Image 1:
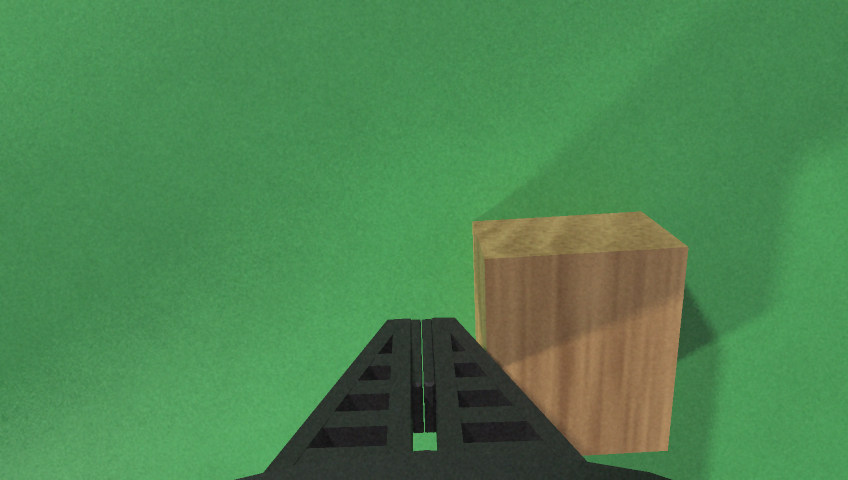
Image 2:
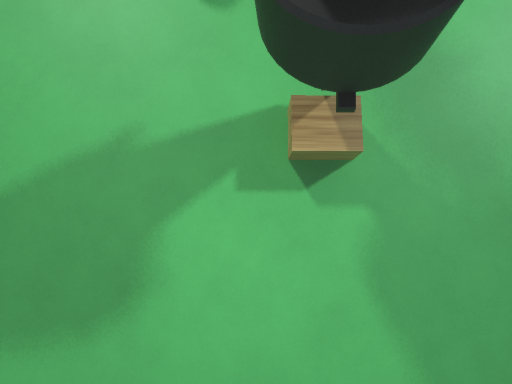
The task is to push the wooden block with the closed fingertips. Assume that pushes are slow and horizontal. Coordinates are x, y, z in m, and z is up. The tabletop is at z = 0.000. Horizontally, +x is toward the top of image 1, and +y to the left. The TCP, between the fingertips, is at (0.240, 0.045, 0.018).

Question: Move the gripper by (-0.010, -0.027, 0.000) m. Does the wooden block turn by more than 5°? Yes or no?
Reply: Yes

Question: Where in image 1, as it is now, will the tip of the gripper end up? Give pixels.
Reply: (547, 382)

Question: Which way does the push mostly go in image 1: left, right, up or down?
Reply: right
